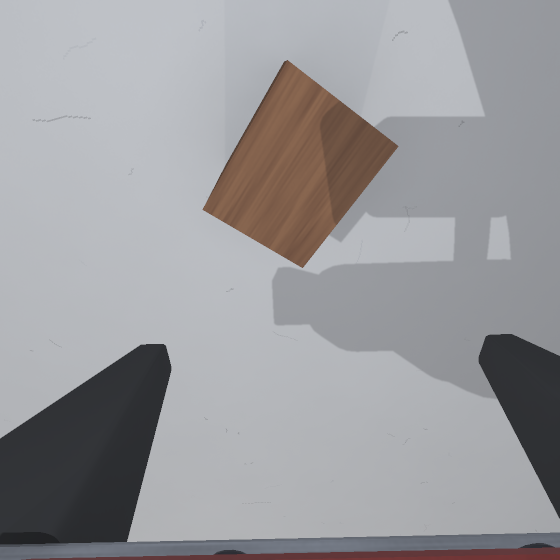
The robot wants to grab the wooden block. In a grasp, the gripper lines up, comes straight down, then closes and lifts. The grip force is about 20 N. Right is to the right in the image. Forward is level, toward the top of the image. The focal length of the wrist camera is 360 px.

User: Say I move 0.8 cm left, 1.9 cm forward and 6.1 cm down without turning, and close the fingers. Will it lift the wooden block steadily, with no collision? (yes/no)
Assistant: yes

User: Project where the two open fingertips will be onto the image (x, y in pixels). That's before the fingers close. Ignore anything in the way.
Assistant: [181, 208] and [396, 201]

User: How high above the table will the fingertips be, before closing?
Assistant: 2.8 cm

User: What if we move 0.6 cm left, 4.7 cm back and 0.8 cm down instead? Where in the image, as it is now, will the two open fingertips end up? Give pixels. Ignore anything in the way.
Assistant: [177, 442] and [413, 436]

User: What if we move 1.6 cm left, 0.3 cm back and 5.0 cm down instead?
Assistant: [163, 272] and [375, 265]
